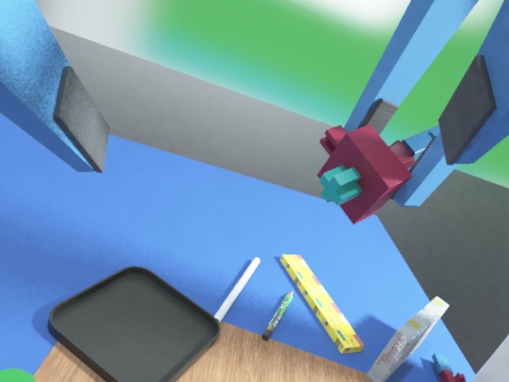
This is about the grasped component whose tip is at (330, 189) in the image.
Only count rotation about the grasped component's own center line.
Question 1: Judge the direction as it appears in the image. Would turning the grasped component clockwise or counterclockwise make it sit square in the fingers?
counterclockwise

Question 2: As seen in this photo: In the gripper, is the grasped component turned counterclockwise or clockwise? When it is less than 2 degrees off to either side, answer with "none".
clockwise

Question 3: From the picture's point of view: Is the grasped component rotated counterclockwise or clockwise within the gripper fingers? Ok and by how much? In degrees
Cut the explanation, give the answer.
clockwise, 16 degrees

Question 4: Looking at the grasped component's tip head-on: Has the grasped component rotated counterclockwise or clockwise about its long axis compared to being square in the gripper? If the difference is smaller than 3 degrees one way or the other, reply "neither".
clockwise
